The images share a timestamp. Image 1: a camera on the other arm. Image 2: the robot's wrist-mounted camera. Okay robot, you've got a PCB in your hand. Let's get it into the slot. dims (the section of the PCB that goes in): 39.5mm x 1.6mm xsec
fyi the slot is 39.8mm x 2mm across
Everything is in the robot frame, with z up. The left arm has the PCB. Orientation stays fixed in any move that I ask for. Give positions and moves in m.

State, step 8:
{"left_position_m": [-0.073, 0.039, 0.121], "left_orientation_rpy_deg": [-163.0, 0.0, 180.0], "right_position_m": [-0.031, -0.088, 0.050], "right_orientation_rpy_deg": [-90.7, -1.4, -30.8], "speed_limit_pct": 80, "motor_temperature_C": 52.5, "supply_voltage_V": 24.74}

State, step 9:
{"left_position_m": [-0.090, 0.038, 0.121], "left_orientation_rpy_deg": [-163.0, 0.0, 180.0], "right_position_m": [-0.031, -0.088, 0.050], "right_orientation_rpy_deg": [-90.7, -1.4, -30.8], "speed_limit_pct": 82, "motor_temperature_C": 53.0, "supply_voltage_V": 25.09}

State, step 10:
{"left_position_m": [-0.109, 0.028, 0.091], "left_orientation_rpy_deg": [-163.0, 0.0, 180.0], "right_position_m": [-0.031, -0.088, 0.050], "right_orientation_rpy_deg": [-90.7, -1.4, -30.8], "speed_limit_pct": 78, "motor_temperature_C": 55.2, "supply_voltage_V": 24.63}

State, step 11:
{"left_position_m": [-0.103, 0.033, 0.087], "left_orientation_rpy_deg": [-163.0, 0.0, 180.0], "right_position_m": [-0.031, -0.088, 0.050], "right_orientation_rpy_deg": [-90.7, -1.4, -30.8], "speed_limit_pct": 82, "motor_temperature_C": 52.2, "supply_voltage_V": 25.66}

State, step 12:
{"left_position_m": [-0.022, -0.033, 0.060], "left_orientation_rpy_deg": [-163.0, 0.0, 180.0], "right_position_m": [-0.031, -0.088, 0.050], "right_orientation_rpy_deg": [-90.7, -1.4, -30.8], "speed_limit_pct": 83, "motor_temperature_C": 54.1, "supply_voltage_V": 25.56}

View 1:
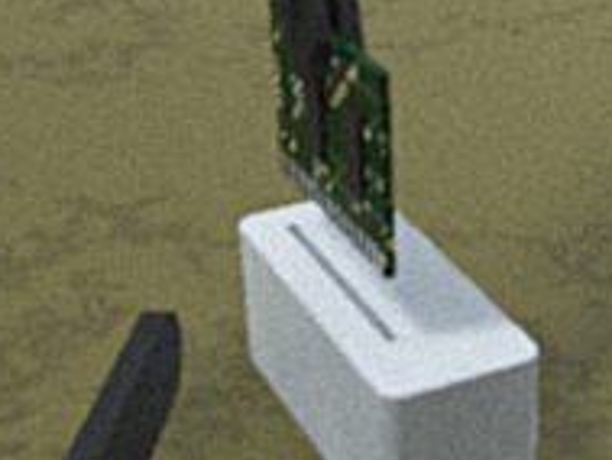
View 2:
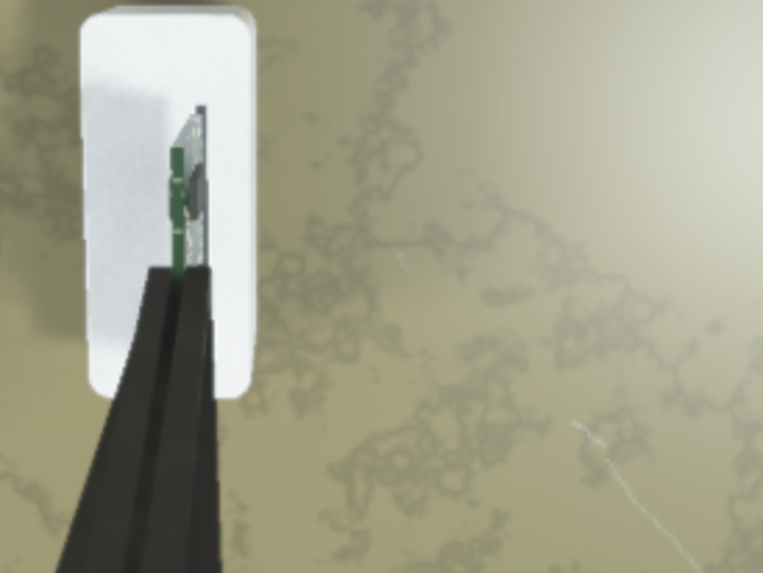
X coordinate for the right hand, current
-0.031 m
